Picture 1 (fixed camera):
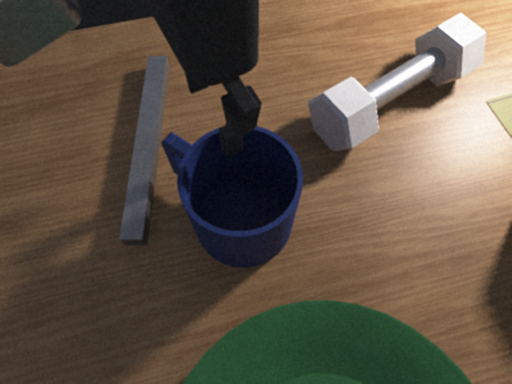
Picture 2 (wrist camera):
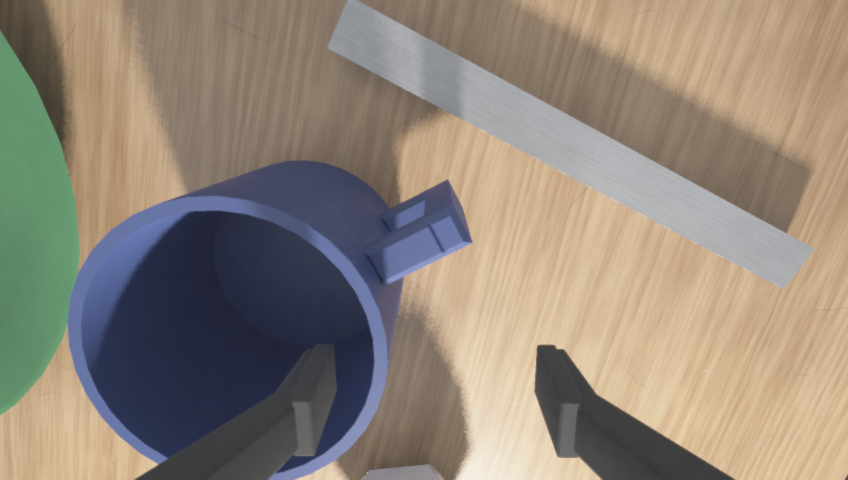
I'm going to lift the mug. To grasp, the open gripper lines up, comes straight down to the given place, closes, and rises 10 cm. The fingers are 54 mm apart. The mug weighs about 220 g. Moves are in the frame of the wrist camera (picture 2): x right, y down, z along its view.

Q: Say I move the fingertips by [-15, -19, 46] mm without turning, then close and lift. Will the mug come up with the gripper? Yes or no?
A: Yes
